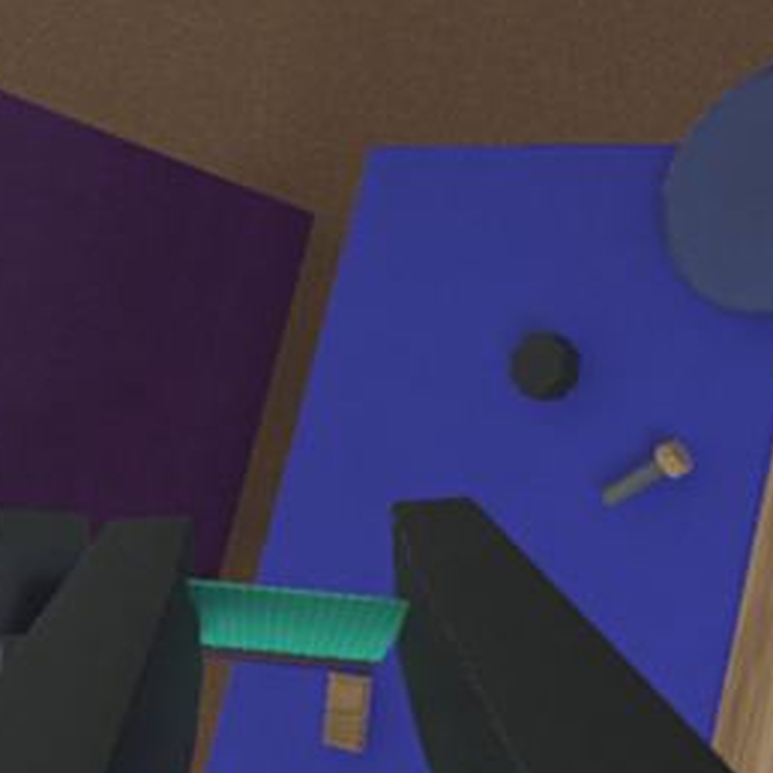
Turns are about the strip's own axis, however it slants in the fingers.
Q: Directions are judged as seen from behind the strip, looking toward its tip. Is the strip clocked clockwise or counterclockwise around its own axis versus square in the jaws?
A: clockwise

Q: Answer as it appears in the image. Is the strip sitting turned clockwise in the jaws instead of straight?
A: yes
